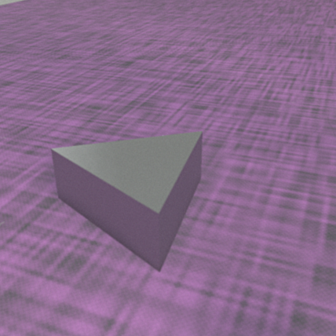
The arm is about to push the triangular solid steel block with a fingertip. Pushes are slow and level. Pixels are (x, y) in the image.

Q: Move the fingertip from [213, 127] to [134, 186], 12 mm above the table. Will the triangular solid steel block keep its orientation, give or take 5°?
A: No.
